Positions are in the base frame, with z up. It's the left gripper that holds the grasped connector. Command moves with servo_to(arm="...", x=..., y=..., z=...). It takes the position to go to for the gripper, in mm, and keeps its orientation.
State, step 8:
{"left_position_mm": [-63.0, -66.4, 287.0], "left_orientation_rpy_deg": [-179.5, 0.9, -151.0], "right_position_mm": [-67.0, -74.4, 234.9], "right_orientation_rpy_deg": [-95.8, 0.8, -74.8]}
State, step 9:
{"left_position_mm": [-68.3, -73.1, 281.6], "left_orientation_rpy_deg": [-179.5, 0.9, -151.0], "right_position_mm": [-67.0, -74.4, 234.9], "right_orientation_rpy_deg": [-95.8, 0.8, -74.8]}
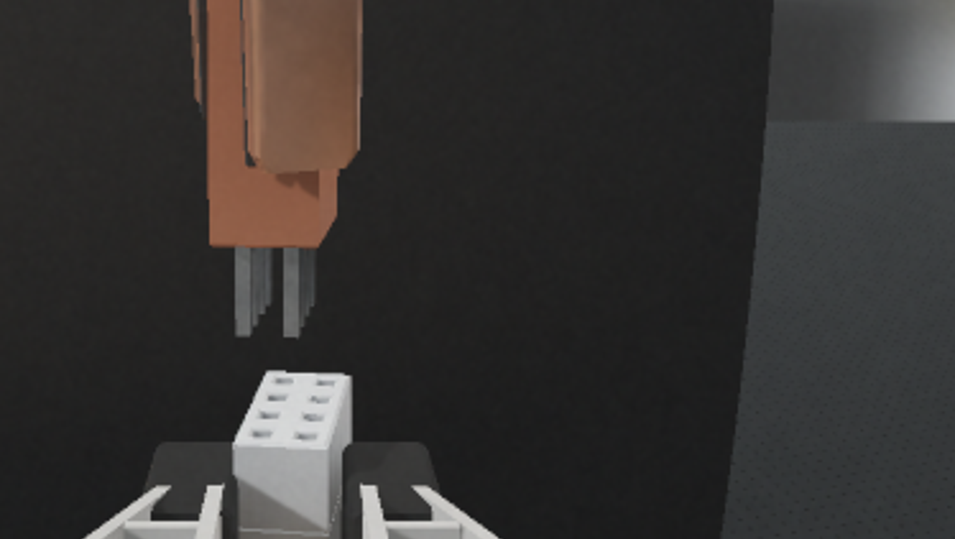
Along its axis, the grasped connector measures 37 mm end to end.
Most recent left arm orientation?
[-179.5, 0.9, -151.0]
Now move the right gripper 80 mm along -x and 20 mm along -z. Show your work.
Now at [-67.0, -74.4, 234.9]
Move by [-80.0, 0.0, -20.0]
x: -67.0 - 80.0 = -147.0
y: -74.4 + 0.0 = -74.4
z: 234.9 - 20.0 = 214.9
Answer: servo_to(arm="right", x=-147.0, y=-74.4, z=214.9)
